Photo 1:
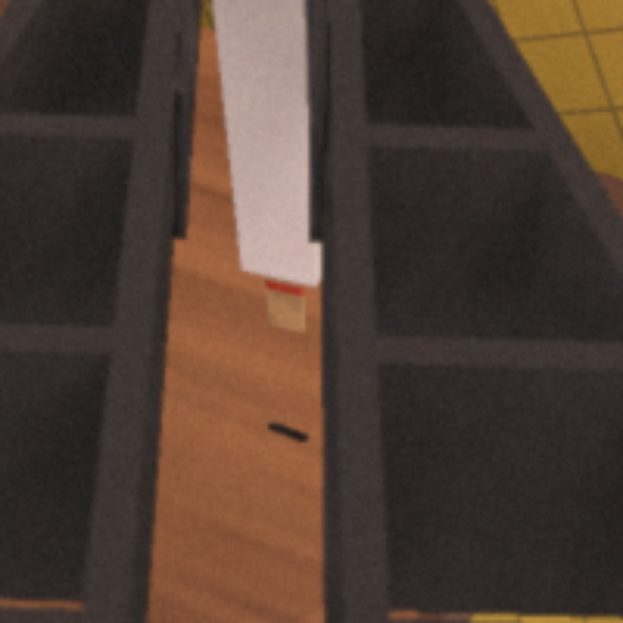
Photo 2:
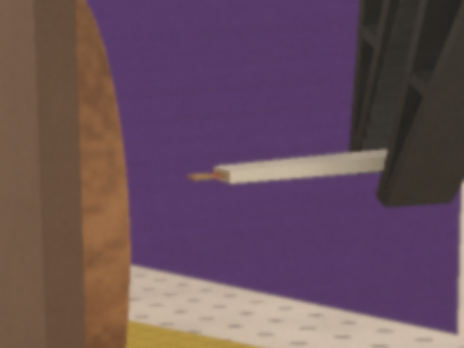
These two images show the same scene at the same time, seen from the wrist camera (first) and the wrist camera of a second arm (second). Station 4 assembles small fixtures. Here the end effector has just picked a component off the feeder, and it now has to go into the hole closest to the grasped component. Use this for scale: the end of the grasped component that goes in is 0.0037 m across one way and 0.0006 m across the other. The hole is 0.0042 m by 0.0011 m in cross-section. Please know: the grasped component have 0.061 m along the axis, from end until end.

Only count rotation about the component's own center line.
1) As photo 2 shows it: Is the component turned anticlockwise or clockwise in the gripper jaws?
Anticlockwise
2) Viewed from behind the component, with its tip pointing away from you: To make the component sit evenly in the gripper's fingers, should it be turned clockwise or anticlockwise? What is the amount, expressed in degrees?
Anticlockwise, 23°
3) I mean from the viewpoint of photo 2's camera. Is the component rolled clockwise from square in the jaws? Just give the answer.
No
